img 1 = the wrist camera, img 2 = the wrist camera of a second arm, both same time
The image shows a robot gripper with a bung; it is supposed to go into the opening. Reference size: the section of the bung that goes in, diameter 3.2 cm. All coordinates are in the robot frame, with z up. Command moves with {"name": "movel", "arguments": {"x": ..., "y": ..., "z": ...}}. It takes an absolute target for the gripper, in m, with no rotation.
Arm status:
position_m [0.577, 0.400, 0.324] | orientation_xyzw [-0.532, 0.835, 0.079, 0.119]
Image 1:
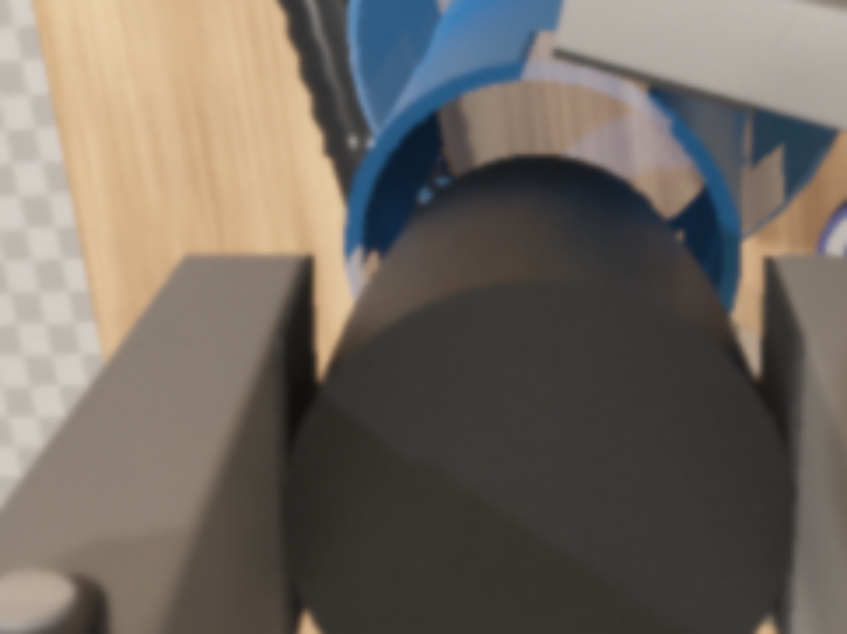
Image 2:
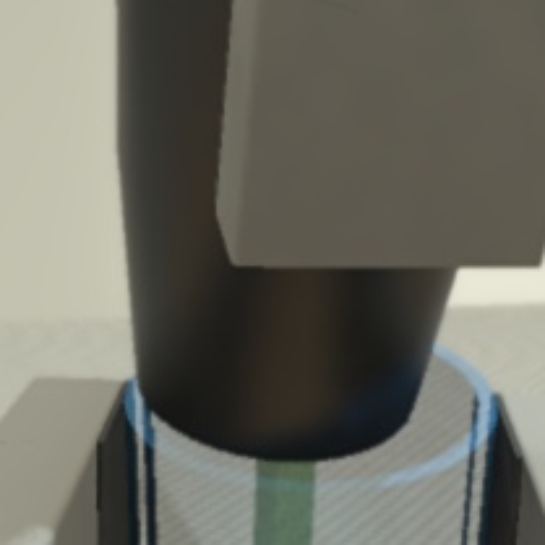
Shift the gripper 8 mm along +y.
{"name": "movel", "arguments": {"x": 0.577, "y": 0.408, "z": 0.324}}
